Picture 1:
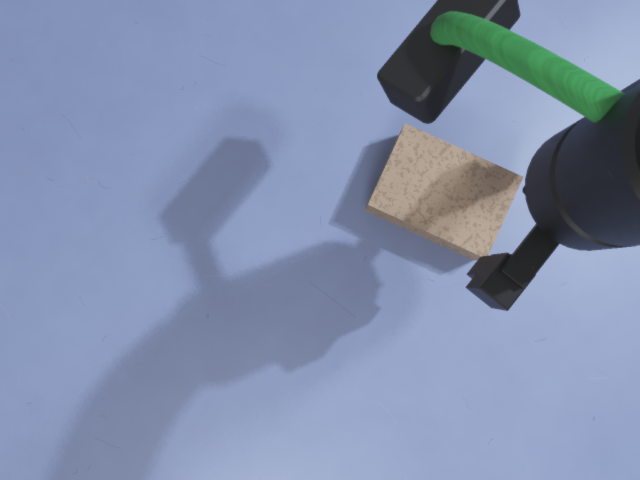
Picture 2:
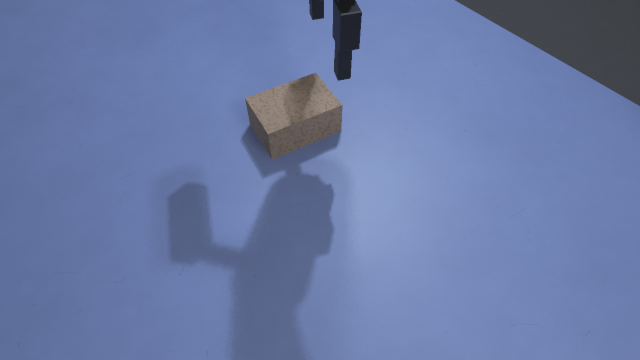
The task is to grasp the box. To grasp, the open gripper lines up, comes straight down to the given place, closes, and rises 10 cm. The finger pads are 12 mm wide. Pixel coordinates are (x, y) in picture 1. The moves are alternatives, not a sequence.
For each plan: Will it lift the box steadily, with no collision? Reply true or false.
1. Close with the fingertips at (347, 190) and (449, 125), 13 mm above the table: false
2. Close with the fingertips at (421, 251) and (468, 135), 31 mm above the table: true
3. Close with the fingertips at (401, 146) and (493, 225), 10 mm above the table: false
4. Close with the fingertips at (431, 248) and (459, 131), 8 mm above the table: true
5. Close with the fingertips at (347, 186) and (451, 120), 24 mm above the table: false
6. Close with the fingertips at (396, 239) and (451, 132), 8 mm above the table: true
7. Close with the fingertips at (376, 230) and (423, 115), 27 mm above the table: true
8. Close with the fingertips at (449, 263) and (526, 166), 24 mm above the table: true
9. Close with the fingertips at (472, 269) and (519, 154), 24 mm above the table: true
